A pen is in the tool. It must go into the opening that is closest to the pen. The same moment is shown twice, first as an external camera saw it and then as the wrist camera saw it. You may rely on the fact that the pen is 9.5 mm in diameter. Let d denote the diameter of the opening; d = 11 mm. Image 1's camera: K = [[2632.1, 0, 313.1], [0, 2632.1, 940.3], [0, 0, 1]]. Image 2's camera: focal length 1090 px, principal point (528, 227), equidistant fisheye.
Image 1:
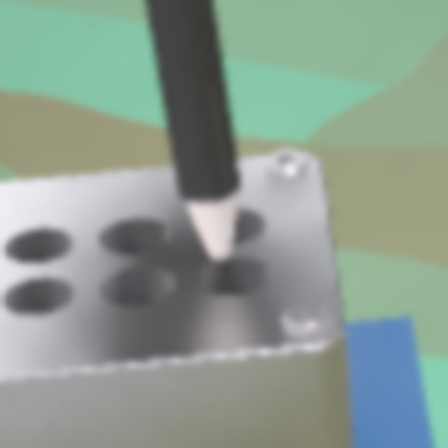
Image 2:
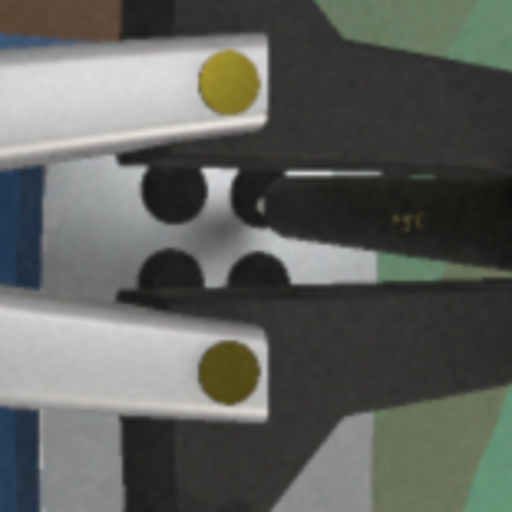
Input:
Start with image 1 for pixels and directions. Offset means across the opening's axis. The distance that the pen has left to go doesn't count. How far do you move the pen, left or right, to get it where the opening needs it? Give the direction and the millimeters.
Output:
1.6 mm right
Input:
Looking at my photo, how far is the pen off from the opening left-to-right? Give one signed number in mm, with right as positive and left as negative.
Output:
-1.6 mm
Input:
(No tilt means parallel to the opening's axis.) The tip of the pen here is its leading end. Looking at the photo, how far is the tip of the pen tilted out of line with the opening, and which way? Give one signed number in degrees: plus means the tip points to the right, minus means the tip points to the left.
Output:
3°
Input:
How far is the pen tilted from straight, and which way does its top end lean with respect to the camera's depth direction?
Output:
2 degrees, top end toward the camera
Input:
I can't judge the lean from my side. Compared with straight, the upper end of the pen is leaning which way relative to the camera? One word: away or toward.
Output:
toward
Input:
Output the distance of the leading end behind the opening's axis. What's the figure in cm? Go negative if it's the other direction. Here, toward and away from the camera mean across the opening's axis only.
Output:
0.06
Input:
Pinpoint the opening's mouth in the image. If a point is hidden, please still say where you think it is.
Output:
(235, 276)
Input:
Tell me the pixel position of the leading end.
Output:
(224, 274)
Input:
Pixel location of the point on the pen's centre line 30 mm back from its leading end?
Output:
(193, 86)
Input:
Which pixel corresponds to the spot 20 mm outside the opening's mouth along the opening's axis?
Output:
(221, 150)
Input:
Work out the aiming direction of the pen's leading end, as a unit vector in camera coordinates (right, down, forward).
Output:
[0.12, 0.68, 0.72]
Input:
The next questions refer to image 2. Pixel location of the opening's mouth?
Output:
(262, 194)
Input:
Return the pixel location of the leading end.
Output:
(258, 204)
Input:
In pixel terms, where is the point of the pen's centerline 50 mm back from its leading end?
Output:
(403, 215)
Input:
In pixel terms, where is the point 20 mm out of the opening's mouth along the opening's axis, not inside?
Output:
(306, 190)
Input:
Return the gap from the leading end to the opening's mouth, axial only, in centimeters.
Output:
0.02 cm
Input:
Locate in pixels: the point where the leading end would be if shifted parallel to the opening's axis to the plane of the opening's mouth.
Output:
(258, 204)
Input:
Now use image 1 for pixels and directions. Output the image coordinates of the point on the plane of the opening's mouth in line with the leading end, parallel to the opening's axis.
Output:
(224, 275)
